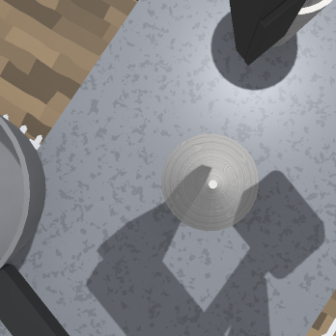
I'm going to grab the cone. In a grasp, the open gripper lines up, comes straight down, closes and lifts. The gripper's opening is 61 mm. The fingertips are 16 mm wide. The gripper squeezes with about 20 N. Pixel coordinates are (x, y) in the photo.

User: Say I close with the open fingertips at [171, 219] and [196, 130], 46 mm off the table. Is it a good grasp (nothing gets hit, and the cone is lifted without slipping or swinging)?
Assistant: No
